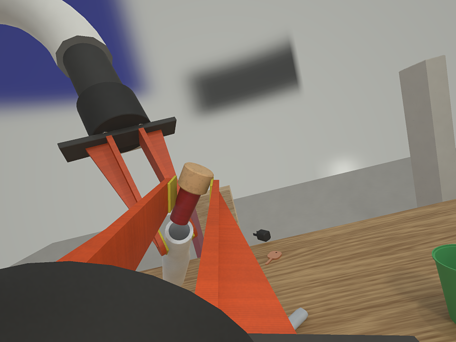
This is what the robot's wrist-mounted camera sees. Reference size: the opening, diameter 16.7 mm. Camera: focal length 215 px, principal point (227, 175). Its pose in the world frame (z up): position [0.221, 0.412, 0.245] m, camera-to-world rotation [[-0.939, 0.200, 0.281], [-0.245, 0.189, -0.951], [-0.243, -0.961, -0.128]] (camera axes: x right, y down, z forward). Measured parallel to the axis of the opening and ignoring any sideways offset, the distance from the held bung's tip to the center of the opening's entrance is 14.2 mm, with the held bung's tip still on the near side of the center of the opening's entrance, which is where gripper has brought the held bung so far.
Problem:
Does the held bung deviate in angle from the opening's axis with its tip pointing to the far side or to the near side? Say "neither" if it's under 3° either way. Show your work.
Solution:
Tip at (179, 219)
30 mm back along its center line: (193, 184)
If it were straight, that would be at (181, 198)
The difference has a component of 19.6 px to the far side
At about 1.22 px/mm, that's 19.6 / 1.22 = 16.1 mm
Its rear end leans asin(16.1 / 30) = 32° that way, so its tip points to the near side
Answer: Near side
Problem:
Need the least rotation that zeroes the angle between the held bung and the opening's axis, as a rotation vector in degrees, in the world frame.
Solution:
[-28, -2, -22]
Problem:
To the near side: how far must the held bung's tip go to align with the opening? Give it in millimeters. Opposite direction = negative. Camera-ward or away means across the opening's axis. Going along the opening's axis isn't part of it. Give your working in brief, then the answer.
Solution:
Tip at (179, 219), opening at (179, 230)
Gap along the axis ≈ 14.2 mm
Pushed straight in, it lands at (178, 227)
Its miss has a component of 2.4 px to the far side
Scale that way ≈ 1.18 px/mm
Offset = 2.4 / 1.18 = 2.0 mm
Answer: 2.0
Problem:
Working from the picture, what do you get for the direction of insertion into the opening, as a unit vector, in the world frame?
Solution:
[0.54, -0.55, -0.63]
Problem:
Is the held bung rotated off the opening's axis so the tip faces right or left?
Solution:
Left
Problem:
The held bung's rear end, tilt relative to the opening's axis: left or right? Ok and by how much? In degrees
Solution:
Right, 14°
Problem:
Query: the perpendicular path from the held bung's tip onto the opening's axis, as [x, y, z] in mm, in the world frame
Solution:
[-1.1, 1.0, -1.8]
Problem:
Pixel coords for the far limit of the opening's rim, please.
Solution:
(180, 220)
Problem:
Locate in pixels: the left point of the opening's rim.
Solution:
(168, 229)
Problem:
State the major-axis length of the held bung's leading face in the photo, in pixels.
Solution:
19 px
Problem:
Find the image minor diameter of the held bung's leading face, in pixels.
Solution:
10 px
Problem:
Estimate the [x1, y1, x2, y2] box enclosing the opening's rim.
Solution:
[168, 220, 189, 240]
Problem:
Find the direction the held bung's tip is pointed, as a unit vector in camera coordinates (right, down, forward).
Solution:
[-0.39, 0.89, 0.24]
